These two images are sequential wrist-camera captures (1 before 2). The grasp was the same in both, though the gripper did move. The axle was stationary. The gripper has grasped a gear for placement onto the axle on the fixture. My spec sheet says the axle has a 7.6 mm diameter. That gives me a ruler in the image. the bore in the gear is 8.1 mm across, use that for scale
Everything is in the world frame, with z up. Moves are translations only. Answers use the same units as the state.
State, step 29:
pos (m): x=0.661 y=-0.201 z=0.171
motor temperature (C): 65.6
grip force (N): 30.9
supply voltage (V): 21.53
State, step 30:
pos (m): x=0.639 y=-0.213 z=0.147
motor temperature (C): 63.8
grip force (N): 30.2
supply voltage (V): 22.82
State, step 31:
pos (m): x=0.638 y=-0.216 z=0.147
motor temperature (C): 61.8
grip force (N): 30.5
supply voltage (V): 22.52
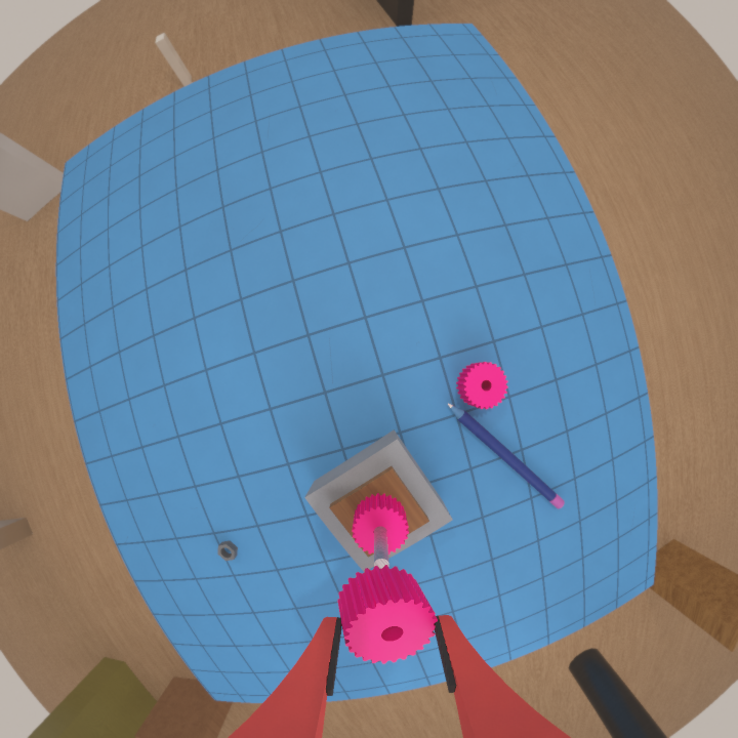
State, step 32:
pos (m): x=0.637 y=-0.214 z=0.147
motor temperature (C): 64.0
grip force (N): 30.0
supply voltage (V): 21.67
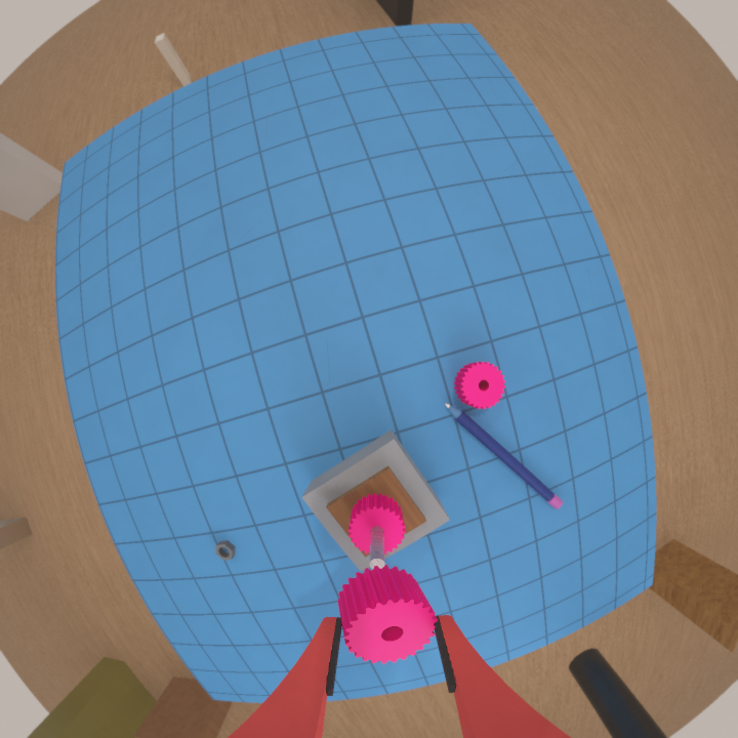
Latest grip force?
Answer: 30.0 N

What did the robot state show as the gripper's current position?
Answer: x=0.637 y=-0.214 z=0.147
